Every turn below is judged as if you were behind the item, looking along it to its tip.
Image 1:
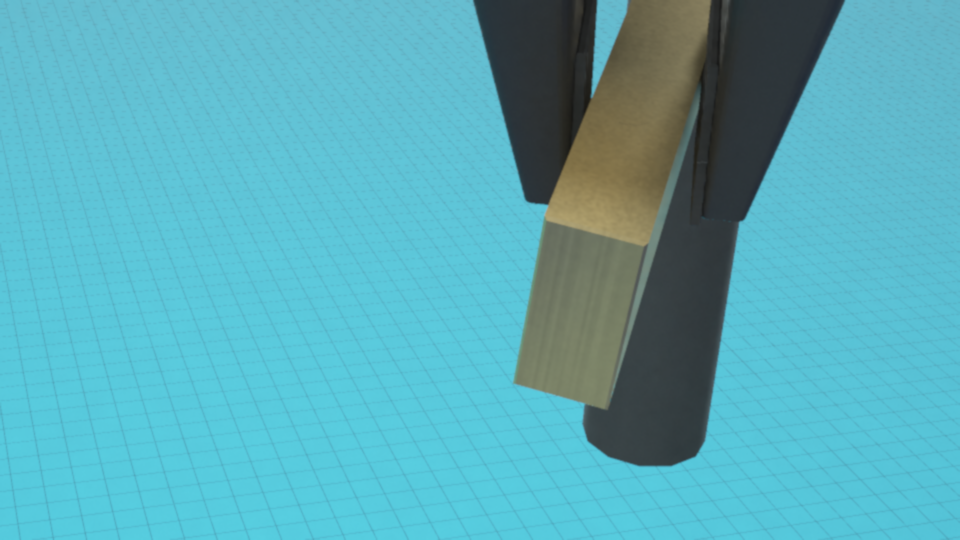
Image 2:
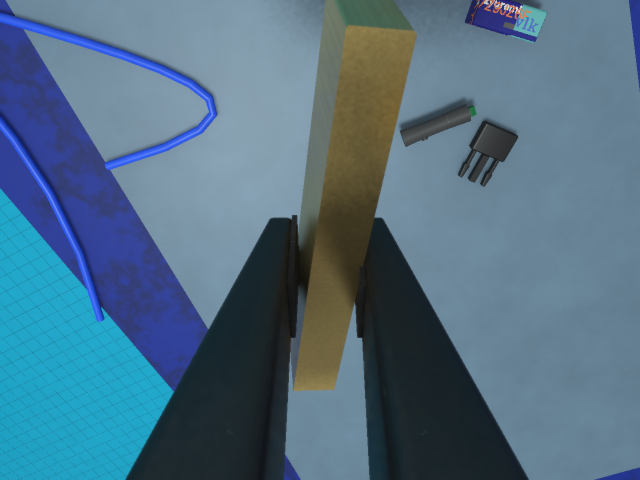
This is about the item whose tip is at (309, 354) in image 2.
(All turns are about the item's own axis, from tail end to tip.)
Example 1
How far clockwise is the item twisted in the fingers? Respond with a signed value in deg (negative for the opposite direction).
-7
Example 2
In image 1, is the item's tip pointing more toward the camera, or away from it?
toward
